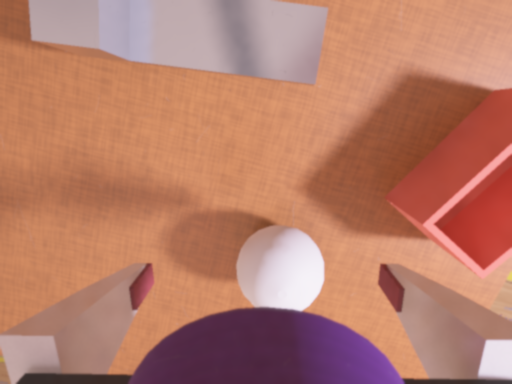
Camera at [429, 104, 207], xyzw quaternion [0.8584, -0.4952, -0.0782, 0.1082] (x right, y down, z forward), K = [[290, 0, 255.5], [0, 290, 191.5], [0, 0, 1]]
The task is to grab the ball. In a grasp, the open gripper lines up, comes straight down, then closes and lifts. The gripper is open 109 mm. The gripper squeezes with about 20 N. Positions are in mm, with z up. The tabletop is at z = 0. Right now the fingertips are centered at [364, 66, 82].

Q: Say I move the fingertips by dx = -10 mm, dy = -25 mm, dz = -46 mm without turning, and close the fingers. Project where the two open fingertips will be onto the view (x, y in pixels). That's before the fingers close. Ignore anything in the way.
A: [207, 265] and [374, 265]

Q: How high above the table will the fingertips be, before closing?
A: 36 mm

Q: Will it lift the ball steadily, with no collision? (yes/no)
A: yes
